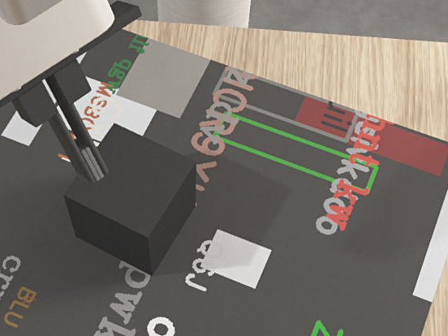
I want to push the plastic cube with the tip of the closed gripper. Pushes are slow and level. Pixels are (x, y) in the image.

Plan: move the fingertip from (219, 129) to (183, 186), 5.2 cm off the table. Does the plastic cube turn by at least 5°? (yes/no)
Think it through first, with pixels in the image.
In the image, it goes mostly down.
The center of mass is at (133, 200). Projected to the push's height, it's at (131, 187).
The push's line passes right of the center of mass.
Pushing down, right of the center of mass, turns it clockwise.
Answer: yes
